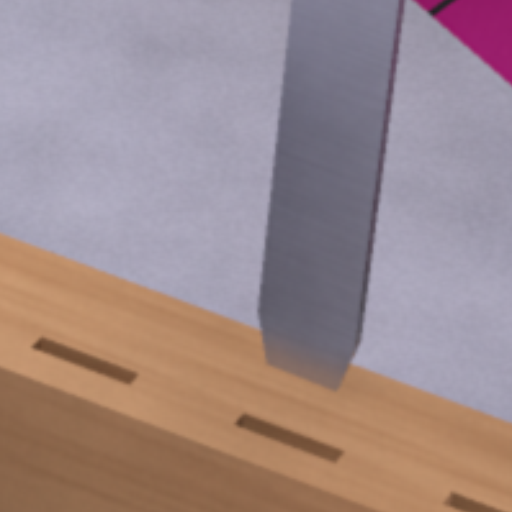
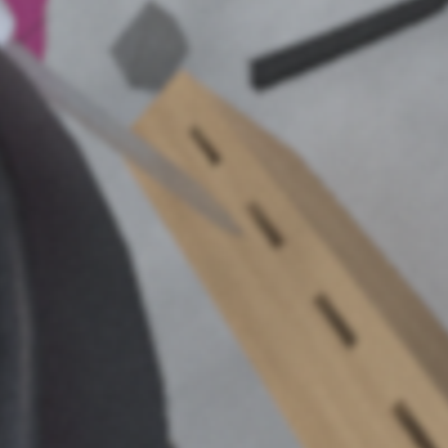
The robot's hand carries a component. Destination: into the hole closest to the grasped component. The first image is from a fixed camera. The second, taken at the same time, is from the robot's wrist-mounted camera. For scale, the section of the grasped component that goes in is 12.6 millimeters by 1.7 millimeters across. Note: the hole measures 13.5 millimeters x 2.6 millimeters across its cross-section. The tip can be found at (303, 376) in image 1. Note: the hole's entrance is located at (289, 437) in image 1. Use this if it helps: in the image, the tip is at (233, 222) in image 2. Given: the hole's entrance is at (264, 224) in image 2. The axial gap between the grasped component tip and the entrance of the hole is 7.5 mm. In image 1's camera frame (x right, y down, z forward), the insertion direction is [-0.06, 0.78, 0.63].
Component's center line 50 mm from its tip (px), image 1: (342, 46)
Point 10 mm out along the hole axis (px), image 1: (295, 372)
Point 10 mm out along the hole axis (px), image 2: (235, 206)
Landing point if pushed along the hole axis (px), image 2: (255, 235)
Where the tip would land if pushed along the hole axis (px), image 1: (298, 425)
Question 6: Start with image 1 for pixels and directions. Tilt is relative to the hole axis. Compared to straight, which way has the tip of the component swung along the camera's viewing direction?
Away from the camera
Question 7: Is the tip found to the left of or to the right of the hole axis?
Right
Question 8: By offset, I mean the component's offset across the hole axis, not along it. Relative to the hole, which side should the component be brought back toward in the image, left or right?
Left
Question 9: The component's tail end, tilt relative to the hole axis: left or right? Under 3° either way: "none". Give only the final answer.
none
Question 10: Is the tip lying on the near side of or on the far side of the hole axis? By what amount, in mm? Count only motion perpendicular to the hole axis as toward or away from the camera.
Far side, 2.6 mm
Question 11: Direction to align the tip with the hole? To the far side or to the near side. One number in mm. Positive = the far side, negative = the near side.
-2.6
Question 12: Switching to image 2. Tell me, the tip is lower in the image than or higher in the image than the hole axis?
Lower
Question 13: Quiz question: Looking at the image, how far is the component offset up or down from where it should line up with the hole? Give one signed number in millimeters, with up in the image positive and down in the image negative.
-2.7 mm
